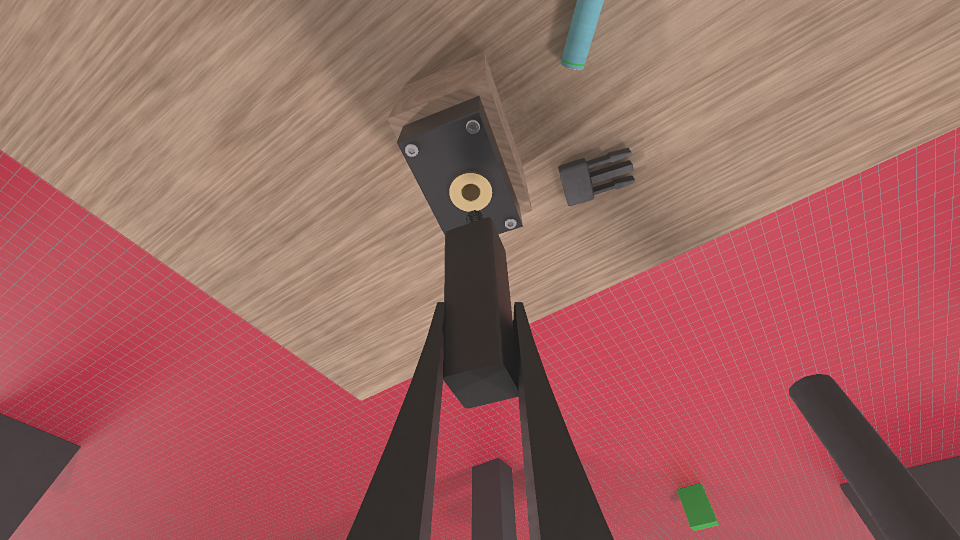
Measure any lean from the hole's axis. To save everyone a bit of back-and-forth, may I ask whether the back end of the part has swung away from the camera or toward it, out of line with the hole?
Away

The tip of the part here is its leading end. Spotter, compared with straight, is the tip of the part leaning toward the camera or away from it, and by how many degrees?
Toward the camera, 3°

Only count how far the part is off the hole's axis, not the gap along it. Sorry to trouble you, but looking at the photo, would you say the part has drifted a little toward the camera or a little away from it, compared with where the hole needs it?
toward

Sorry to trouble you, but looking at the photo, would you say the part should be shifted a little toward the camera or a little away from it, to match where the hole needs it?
away

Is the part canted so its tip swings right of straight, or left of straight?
Left

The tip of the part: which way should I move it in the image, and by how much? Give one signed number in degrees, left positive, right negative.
-2°

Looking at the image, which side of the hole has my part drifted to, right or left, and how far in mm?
Right, 2.0 mm
